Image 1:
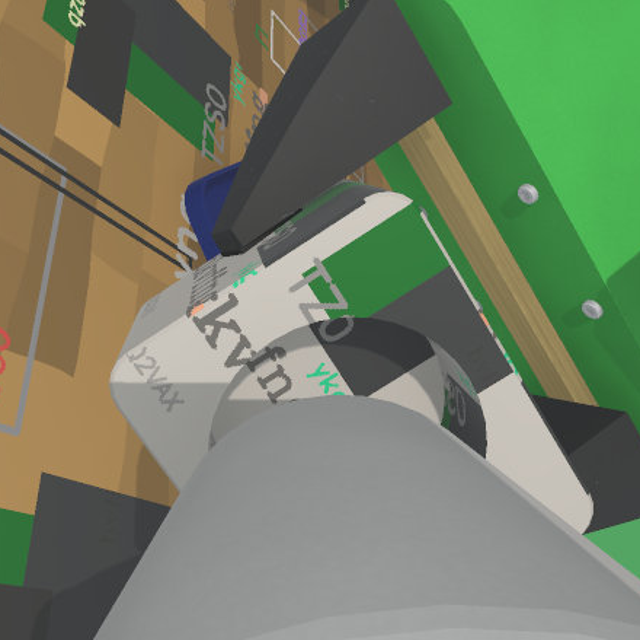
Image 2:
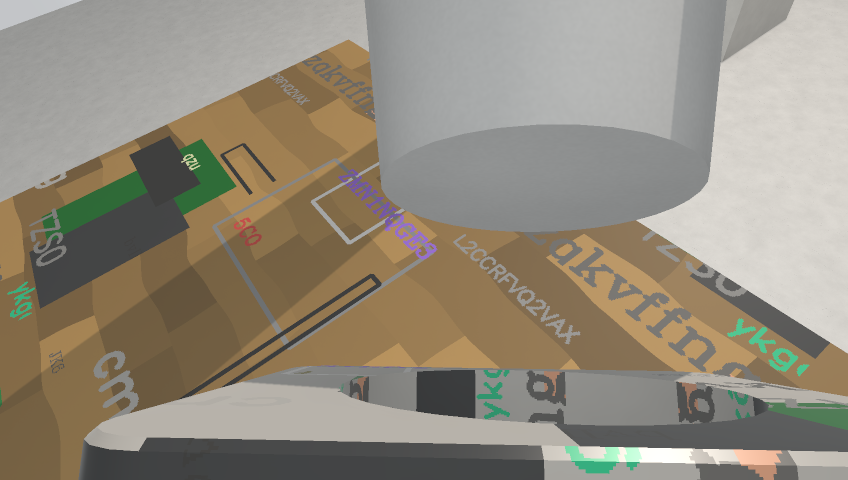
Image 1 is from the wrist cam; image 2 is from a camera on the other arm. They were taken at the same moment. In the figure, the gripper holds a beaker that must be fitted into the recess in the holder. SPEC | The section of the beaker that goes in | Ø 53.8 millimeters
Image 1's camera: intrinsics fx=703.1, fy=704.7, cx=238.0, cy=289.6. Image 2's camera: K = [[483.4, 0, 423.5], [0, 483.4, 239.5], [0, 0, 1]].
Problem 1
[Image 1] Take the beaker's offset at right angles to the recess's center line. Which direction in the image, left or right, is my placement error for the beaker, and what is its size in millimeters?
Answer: Left, 8.0 mm
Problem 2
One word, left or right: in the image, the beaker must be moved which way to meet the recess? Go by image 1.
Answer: right
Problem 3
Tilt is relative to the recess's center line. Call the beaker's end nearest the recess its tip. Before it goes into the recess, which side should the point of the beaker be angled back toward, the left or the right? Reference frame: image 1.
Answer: It should be angled back toward the left.
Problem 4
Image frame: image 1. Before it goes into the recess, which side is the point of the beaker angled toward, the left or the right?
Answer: It's angled toward the right.
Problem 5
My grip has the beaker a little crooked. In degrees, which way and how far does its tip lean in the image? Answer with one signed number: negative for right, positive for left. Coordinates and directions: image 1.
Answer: -3°
